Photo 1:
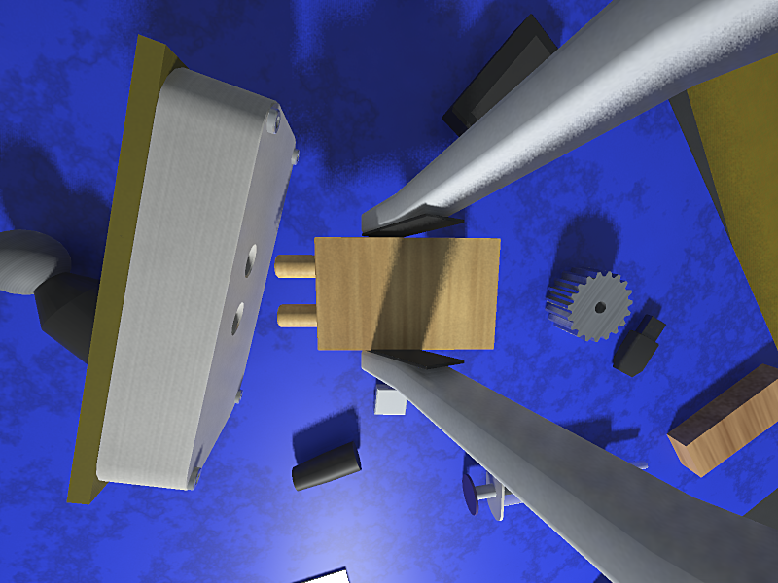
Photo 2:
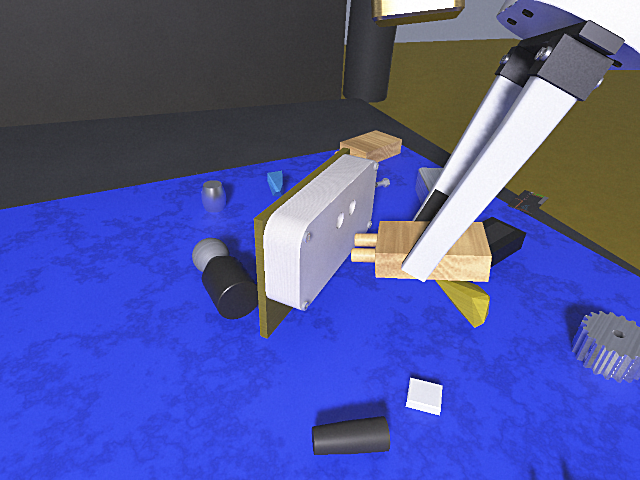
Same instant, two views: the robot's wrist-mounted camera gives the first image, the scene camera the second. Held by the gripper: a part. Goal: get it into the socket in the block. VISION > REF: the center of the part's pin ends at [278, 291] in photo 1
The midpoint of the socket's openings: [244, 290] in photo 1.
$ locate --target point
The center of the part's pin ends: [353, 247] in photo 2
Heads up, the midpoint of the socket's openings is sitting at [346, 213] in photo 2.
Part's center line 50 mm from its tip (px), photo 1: [419, 291]
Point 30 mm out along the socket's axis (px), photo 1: [345, 314]
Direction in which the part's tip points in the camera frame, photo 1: [-1.00, 0.00, -0.04]
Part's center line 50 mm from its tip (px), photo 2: [439, 249]
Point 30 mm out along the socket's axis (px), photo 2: [394, 227]
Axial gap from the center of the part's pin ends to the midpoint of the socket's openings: 7.3 mm
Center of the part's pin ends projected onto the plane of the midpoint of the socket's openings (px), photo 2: [342, 243]
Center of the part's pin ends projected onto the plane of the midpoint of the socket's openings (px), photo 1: [257, 286]
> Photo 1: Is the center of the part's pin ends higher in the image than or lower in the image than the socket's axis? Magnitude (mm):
Higher, 2.3 mm
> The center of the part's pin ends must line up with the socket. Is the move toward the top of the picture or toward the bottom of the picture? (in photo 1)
Down
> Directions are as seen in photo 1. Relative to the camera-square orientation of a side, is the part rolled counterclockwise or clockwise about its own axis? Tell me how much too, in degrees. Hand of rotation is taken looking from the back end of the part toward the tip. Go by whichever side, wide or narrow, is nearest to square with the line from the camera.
Counterclockwise, 10 degrees
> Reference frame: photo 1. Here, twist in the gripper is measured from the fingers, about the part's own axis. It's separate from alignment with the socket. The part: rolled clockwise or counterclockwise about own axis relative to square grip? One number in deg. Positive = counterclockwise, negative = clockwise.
10
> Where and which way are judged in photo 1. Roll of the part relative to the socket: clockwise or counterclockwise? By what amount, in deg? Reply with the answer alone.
Clockwise, 1 degree
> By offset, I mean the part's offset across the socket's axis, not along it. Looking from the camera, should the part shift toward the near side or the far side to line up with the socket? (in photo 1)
Near side
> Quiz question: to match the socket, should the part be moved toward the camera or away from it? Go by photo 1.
Toward it
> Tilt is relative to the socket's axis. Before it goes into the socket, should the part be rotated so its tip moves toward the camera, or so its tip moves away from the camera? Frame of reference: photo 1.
It should be rotated so its tip moves toward the camera.
